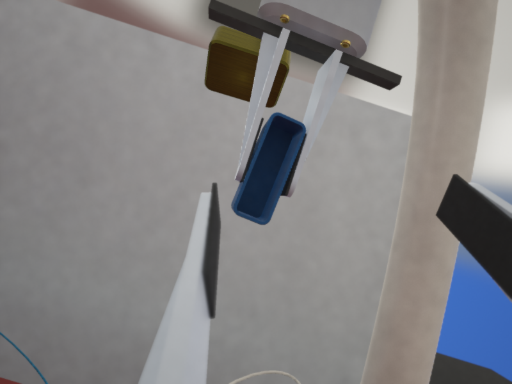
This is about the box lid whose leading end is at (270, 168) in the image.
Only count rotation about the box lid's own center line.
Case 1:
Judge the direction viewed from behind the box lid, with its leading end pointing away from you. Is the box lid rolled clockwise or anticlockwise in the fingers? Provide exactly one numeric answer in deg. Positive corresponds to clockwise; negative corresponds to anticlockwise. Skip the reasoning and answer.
-4.5

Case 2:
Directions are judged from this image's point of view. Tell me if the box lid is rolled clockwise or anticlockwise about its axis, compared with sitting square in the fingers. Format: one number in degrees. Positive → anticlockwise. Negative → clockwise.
-4.5

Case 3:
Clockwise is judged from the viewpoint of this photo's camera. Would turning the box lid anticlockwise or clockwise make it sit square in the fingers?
Anticlockwise
